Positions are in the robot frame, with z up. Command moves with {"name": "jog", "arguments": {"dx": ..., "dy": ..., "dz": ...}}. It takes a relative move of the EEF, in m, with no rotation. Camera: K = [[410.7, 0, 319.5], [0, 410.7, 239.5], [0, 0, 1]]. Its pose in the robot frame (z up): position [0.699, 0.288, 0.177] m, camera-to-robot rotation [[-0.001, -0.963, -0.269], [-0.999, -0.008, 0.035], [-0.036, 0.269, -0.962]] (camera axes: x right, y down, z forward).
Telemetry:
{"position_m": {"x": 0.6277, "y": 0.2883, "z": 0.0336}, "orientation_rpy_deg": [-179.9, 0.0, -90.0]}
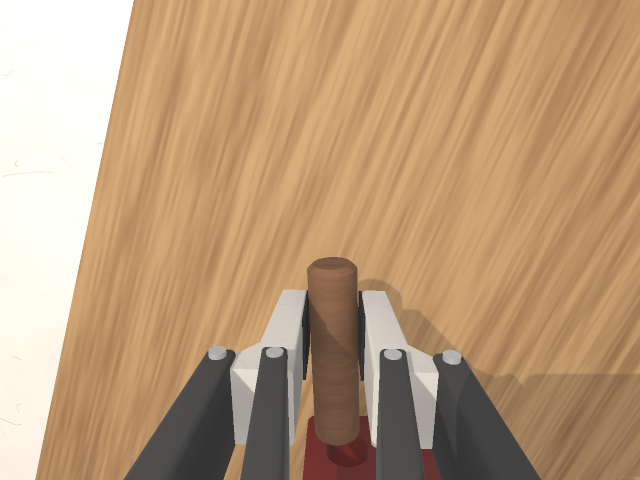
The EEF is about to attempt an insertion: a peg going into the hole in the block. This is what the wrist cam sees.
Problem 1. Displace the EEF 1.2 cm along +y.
{"name": "jog", "arguments": {"dx": 0.0000, "dy": 0.0120, "dz": 0.0000}}
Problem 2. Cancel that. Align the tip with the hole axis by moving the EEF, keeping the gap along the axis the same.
{"name": "jog", "arguments": {"dx": 0.0000, "dy": -0.0045, "dz": -0.0055}}
